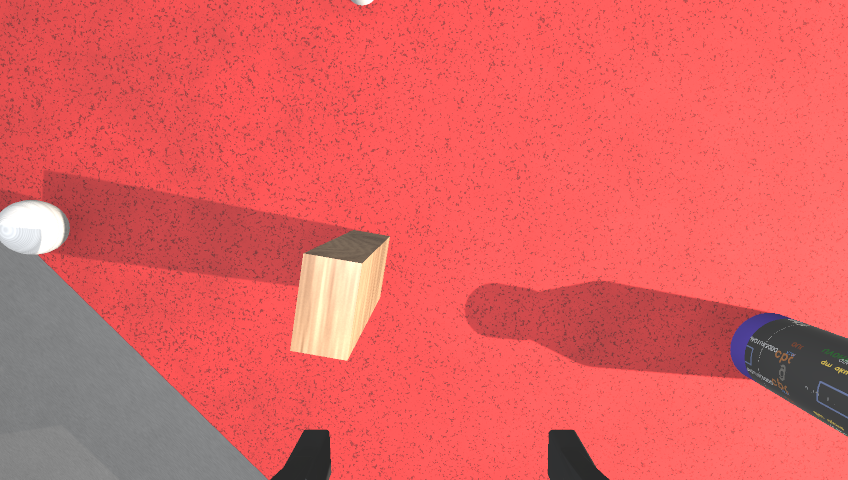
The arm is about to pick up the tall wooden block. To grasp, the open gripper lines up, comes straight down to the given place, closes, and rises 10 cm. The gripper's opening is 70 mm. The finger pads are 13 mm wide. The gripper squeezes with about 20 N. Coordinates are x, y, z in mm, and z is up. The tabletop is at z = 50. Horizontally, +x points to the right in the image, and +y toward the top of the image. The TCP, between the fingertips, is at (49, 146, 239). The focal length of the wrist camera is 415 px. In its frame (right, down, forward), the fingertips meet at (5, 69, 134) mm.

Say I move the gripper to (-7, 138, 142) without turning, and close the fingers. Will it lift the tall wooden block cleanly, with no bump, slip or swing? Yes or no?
No

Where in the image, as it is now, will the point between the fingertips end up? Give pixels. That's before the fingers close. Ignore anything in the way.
(337, 357)

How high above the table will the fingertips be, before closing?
92 mm

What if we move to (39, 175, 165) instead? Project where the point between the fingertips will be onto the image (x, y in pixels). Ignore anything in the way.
(418, 305)

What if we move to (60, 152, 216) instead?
(467, 401)

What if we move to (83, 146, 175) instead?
(511, 369)
